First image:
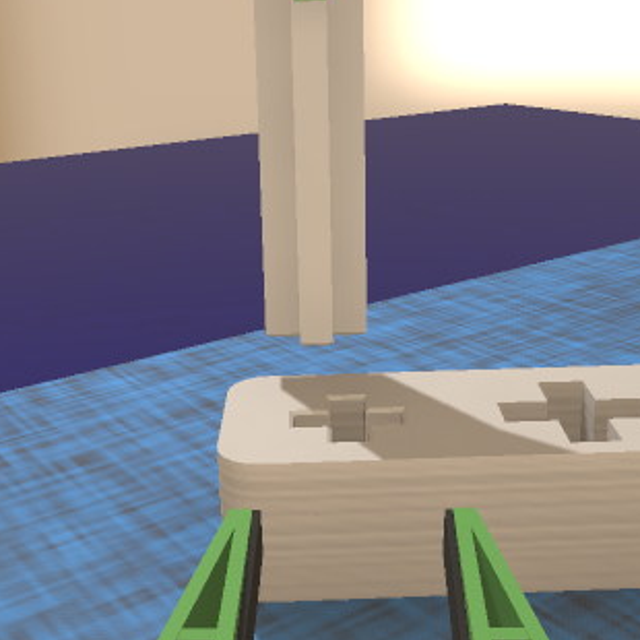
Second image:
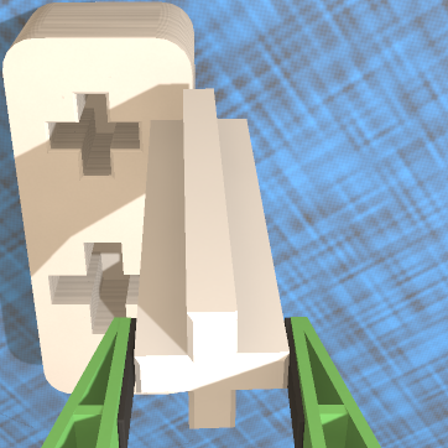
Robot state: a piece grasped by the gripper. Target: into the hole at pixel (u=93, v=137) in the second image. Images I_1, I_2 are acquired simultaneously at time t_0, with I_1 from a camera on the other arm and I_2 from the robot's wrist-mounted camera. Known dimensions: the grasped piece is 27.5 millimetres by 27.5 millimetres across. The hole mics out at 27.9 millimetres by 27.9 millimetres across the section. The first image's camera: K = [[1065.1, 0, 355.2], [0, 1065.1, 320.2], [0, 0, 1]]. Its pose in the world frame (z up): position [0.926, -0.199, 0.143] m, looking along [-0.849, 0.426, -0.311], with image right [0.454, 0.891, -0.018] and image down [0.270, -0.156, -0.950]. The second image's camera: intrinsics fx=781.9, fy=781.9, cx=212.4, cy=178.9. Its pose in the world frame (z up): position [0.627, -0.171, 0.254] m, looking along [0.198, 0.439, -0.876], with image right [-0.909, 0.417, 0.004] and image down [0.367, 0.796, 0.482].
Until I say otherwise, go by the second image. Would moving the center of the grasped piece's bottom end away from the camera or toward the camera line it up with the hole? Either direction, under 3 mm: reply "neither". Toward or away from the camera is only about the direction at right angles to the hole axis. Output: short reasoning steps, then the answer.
The second image: tip at (198, 131), hole at (93, 137)
The first image: tip at (316, 332), hole at (348, 417)
Let g be the gap along the axis, d the offset away from the second image's camera, and s the offset to the right in the second image
s ≈ 30.5 mm
In the second image it looks -10.3 mm out along the axis: 0.45 g + 0.88 d - 0.12 s = -10.3
In the first image it looks 23.7 mm out along the axis: 0.92 g - 0.07 d + 0.39 s = 23.7
Solving: g = 11.8 mm, d = -13.6 mm
So: Away
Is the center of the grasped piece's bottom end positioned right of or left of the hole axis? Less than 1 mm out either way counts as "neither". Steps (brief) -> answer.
Tip at (198, 131), hole at (93, 137)
Gap along the axis ≈ 11.9 mm
Pushed straight in, it lands at (199, 114)
Its miss has a component of 100.1 px right
Scale that way ≈ 3.28 px/mm
Offset = 100.1 / 3.28 = 30.5 mm
So: Right
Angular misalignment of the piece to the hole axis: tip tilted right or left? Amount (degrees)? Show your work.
Tip at (198, 131)
50 mm back along its center line: (203, 223)
If it were straight, that would be at (196, 222)
The difference has a component of 7.8 px right
At about 4.24 px/mm, that's 7.8 / 4.24 = 1.8 mm
Its tail end leans asin(1.8 / 50) = 2° that way, so its tip points left
So: Left, 2°
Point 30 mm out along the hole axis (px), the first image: (345, 303)
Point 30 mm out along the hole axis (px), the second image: (79, 184)
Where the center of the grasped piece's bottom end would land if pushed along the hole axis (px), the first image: (317, 372)
